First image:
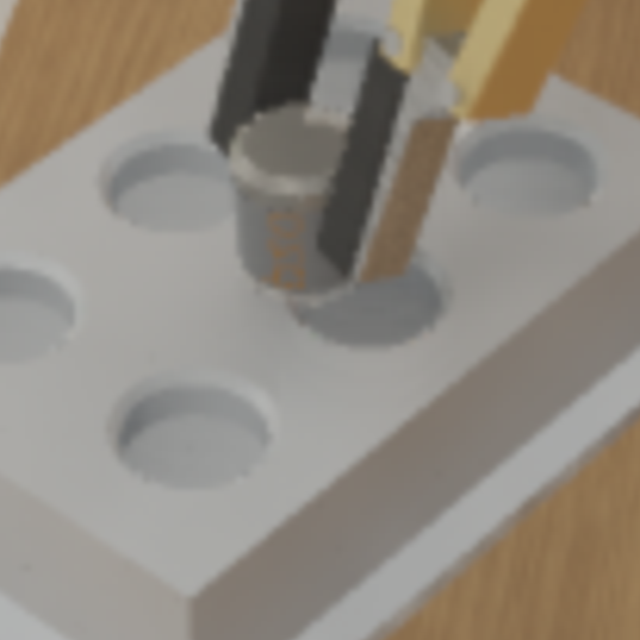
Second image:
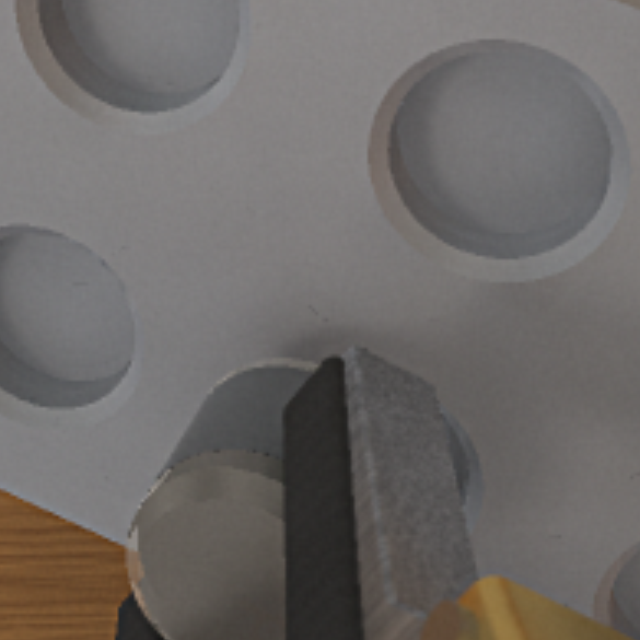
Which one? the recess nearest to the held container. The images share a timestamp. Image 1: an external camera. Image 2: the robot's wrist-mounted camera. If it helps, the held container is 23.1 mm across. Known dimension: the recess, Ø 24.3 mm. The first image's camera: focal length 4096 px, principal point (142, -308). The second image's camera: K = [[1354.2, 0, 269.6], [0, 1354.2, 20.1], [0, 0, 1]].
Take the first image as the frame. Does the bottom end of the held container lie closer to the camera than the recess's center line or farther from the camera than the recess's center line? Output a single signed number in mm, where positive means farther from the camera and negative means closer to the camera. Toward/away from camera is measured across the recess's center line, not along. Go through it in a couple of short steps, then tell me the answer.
The first image: leading end at (307, 265), recess at (368, 291)
The second image: leading end at (298, 443), recess at (364, 475)
Let g be the gap along the axis, d the offset away from the first image's camera, and s the offset to the right in the first image
s ≈ -10.2 mm
In the first image it looks 4.0 mm out along the axis: 0.75 g + 0.66 d + 0.01 s = 4.0
In the second image it looks -0.8 mm out along the axis: 0.59 g - 0.48 d + 0.65 s = -0.8
Solving: g = 7.8 mm, d = -2.6 mm
=> -2.6

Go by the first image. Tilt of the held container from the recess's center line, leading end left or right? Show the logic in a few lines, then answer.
Leading end at (307, 265)
20 mm back along its center line: (301, 170)
If it were straight, that would be at (306, 171)
The difference has a component of 5.5 px left
At about 6.11 px/mm, that's 5.5 / 6.11 = 0.9 mm
Its back end leans asin(0.9 / 20) = 3° that way, so its leading end points right
=> right

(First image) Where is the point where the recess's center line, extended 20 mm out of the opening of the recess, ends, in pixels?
(368, 198)

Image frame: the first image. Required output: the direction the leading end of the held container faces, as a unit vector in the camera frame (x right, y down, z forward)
[0.07, 0.84, 0.53]

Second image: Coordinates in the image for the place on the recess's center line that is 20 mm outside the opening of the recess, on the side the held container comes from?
(330, 587)

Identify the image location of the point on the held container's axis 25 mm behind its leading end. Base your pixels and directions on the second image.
(236, 581)

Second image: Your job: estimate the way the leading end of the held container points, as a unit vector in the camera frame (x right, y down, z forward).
[0.25, -0.23, 0.94]

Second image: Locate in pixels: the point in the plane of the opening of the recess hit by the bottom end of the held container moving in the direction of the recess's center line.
(313, 406)

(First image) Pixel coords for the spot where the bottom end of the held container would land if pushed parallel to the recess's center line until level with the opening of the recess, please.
(307, 301)
